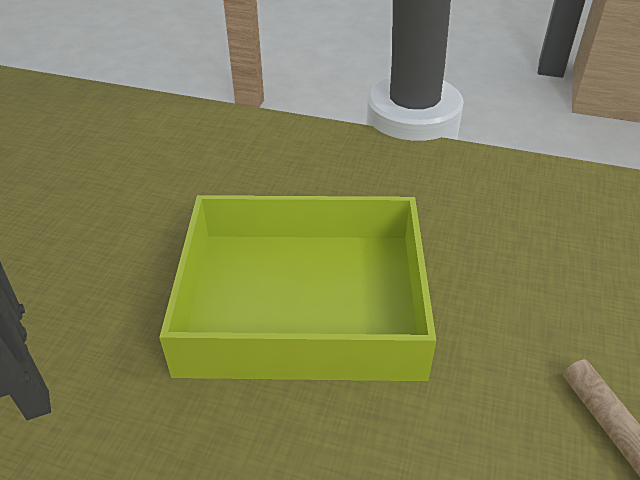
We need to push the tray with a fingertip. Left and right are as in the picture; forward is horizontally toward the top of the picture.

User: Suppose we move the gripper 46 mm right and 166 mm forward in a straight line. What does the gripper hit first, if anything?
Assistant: Nothing
